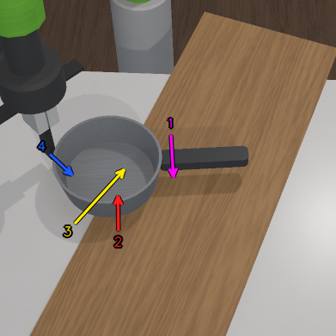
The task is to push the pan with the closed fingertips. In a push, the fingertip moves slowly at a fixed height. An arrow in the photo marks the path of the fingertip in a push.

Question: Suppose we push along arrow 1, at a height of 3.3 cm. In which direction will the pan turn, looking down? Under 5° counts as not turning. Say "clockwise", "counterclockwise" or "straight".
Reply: clockwise

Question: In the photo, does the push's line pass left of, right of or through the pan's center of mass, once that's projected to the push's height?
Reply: Right of it

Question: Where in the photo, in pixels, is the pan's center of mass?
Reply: [116, 170]

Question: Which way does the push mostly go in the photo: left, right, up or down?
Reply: down

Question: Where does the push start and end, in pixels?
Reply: From [171, 135] to [173, 176]
